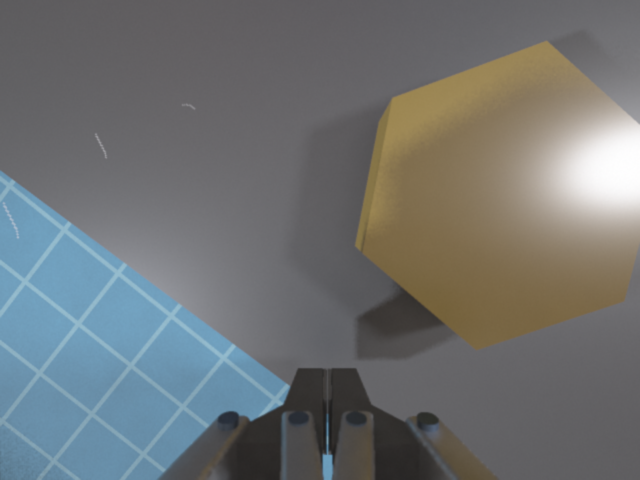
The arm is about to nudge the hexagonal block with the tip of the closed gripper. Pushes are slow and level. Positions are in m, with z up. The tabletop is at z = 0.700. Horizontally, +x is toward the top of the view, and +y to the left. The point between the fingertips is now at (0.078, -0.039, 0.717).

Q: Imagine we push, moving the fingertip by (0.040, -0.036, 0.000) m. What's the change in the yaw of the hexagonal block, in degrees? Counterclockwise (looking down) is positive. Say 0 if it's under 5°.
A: 0

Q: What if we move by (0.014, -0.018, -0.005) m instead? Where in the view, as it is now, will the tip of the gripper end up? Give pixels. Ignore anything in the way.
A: (384, 341)
